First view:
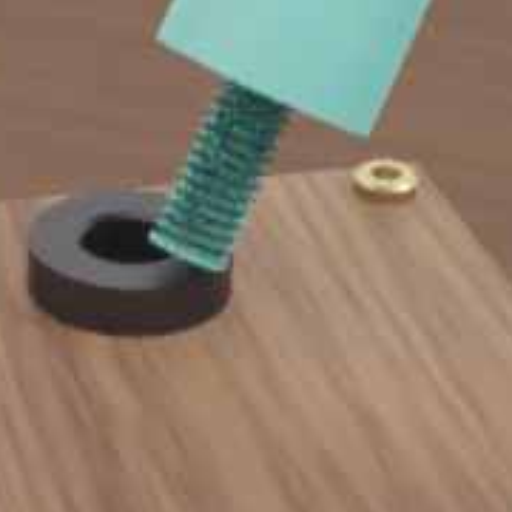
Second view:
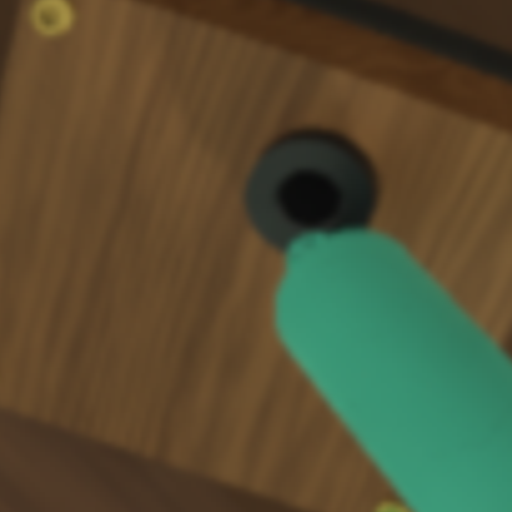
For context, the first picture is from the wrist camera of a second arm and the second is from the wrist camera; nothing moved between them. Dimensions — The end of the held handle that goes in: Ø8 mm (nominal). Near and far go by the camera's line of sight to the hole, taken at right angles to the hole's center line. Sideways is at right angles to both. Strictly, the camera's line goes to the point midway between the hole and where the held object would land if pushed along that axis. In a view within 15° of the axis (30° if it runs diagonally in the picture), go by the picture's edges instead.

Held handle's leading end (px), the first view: (186, 254)
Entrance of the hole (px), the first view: (131, 237)
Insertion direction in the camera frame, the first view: [-0.05, 0.81, 0.58]
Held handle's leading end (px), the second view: (310, 256)
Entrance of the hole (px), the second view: (308, 201)
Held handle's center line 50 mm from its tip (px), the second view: (442, 410)
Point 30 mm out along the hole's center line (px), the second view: (260, 297)
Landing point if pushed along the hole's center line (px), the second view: (312, 250)
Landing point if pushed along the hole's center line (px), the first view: (185, 273)

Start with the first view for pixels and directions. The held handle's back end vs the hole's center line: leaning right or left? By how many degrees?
Right, 22°

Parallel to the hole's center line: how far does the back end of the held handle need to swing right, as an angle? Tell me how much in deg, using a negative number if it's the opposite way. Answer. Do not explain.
-22

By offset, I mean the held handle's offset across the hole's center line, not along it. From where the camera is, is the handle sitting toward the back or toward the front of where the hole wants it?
front

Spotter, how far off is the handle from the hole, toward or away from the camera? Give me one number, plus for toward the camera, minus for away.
+6.4 mm

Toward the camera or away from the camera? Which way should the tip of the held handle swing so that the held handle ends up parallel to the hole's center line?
Away

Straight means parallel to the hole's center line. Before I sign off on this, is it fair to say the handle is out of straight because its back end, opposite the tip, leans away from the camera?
Yes
